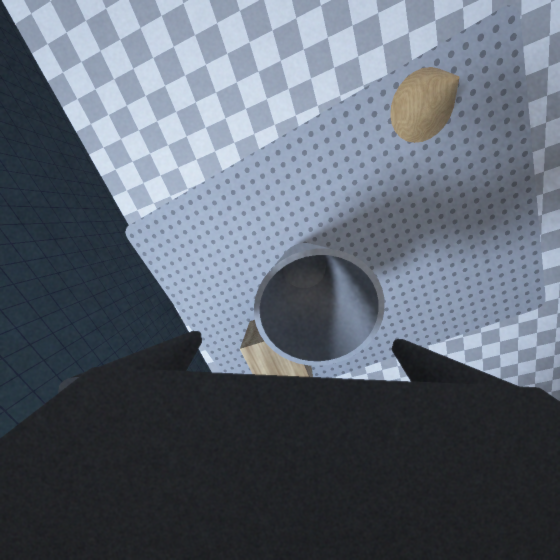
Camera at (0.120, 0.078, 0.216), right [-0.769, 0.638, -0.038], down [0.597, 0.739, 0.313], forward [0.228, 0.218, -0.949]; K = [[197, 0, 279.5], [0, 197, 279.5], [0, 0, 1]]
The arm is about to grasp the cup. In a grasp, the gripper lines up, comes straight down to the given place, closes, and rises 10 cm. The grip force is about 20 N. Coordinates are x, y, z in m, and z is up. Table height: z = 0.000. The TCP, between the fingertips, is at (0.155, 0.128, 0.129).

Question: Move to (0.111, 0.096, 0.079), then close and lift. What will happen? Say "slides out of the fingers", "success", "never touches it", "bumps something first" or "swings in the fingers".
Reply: slides out of the fingers

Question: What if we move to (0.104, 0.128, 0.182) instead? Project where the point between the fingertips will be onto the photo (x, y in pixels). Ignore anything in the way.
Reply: (506, 365)

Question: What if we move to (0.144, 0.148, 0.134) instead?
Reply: (338, 362)

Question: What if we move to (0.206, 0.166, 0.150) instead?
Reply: (264, 467)

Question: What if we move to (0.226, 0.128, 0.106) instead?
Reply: (215, 373)
